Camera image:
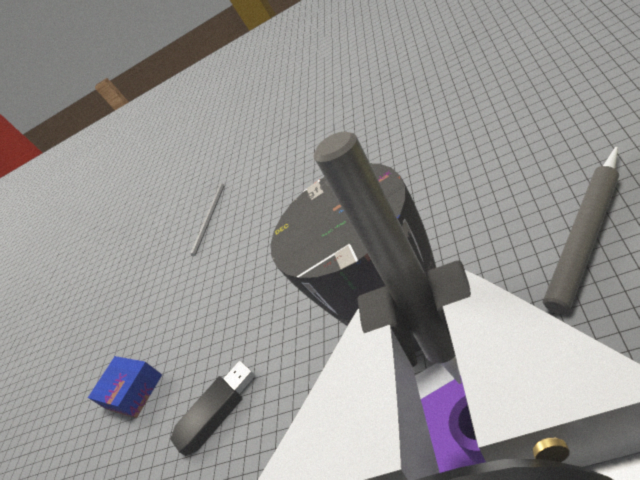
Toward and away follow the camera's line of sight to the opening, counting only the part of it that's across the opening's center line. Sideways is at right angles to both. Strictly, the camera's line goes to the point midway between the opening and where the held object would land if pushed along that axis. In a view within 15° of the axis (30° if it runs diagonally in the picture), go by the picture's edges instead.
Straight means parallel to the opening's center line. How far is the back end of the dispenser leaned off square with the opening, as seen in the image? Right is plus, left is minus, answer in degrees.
5°

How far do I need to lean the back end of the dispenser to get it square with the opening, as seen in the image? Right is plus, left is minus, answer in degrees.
-5°

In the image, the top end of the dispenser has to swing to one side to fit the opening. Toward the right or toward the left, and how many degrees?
Toward the left, 5°

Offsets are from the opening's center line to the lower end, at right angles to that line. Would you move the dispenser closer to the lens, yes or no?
Yes

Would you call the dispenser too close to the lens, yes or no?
No

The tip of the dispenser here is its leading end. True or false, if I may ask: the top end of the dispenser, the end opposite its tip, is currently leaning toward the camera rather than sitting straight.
False

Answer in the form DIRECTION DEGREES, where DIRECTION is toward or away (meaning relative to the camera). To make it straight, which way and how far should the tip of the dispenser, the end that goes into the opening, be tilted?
away 3

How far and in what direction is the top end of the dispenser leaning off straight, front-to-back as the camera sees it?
3° away from the camera
